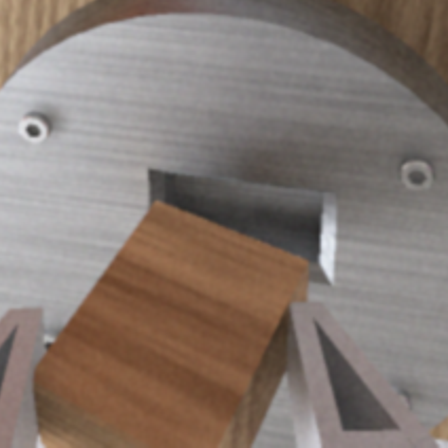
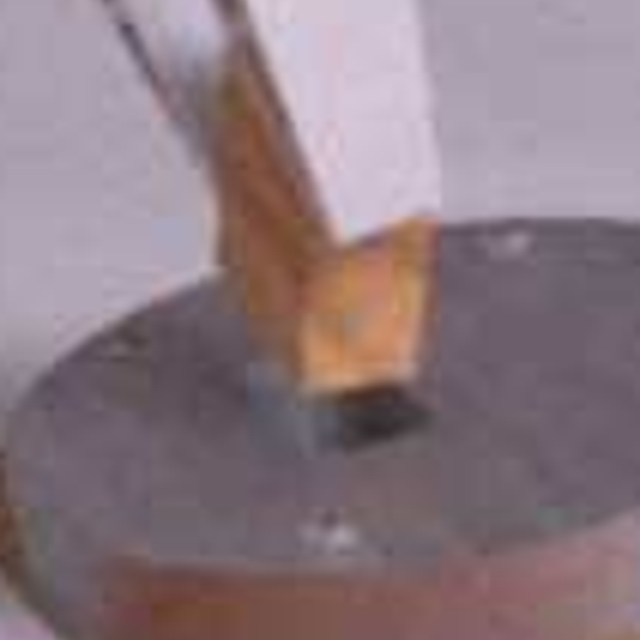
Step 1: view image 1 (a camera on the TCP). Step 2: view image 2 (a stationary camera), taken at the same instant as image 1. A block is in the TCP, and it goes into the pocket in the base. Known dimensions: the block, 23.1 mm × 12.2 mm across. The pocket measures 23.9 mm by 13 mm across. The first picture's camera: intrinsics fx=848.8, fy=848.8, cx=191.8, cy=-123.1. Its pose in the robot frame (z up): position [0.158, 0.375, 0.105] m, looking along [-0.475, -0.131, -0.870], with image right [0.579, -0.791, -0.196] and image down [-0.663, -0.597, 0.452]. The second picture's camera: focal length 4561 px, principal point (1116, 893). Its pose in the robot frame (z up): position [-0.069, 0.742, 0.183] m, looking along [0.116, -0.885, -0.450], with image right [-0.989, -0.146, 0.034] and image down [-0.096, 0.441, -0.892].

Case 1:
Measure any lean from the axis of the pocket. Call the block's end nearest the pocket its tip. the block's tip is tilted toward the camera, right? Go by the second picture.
no
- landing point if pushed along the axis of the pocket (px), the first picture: (240, 217)
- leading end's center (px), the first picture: (231, 258)
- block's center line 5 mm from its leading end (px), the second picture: (317, 281)
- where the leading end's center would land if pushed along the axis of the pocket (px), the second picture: (328, 396)
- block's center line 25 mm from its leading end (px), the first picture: (136, 421)
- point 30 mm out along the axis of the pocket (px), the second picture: (291, 112)
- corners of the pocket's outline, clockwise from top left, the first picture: (161, 180), (323, 201), (319, 272), (163, 250)
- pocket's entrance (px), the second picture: (344, 391)

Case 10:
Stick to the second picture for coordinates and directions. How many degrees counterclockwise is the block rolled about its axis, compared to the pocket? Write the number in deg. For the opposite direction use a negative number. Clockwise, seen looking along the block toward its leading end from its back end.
0
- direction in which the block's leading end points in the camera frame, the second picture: [-0.18, 0.73, 0.66]
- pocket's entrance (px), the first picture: (240, 226)
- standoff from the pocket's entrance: 8.2 mm
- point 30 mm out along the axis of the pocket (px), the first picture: (202, 408)
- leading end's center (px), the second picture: (314, 322)

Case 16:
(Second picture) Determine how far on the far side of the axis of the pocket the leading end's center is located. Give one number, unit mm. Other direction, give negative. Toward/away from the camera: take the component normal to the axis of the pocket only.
-0.6
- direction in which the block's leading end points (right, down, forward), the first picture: [0.48, -0.41, 0.78]

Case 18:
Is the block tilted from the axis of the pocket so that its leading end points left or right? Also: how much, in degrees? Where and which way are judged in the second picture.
left, 12°

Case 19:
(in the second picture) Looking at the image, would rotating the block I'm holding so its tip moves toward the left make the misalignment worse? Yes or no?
Yes
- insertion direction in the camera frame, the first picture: [0.20, -0.32, 0.93]

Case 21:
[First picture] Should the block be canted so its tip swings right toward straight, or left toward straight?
Left

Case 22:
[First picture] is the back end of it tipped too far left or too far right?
left
